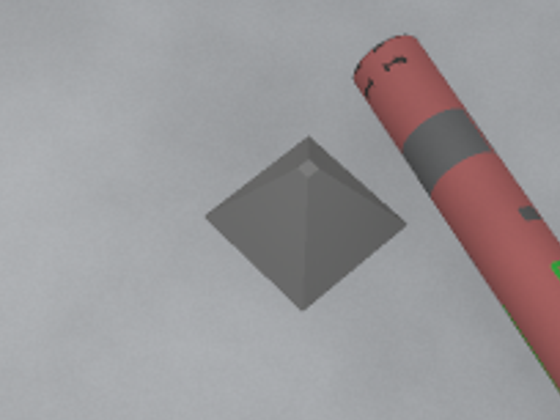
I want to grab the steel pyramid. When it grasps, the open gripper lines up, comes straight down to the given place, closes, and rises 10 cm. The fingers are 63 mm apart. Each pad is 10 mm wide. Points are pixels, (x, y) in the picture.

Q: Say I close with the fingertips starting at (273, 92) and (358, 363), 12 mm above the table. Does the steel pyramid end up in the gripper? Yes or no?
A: No
